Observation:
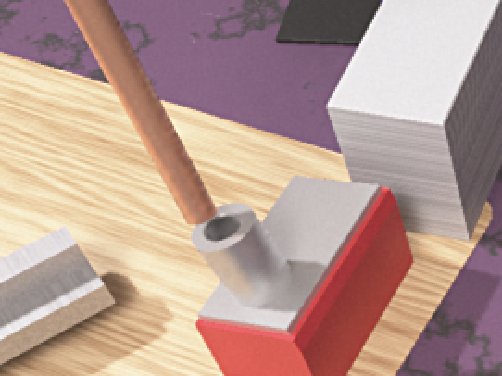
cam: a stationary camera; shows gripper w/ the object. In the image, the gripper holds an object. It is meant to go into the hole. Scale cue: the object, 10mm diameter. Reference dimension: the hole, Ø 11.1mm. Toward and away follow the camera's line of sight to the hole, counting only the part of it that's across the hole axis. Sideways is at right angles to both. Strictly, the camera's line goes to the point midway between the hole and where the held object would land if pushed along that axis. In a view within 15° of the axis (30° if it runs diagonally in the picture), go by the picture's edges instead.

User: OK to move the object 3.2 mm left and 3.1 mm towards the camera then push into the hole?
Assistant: No. That move goes the wrong way. Tilt the object's back end 7° left and 8° towards the camera, pivoting on its tip. Move the object 3.2 mm right and 3.1 mm towards the camera. Then slide it straight in.
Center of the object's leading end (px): (201, 215)
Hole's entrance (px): (222, 226)
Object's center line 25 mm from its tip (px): (164, 145)
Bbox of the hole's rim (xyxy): [205, 213, 239, 239]
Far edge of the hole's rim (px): (216, 218)
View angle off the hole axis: 55°
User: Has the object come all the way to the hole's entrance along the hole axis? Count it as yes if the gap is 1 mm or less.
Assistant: No
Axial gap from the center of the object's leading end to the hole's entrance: 5.1 mm
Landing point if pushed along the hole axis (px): (210, 227)
